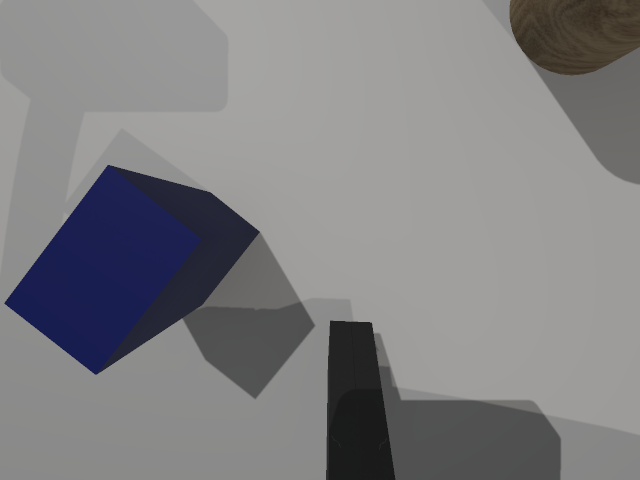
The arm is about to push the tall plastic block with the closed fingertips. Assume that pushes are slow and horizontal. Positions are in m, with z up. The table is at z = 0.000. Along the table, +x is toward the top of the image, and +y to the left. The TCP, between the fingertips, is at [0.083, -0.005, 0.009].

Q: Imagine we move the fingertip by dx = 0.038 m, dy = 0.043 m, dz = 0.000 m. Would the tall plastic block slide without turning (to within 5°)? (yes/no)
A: no
